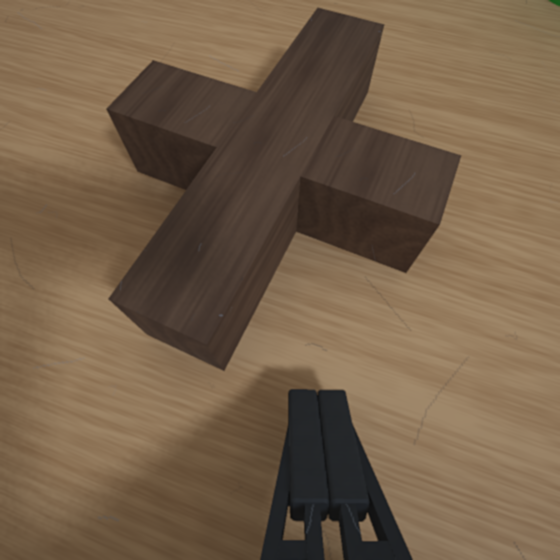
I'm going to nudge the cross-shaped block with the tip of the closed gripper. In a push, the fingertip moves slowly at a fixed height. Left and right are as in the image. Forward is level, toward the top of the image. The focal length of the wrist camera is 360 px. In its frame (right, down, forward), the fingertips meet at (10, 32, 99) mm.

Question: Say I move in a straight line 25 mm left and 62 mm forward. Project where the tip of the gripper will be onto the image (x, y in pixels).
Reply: (236, 212)

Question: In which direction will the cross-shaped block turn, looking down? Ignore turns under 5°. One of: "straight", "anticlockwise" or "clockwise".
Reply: clockwise

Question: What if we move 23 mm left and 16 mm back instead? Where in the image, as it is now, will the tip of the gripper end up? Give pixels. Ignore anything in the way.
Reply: (229, 463)
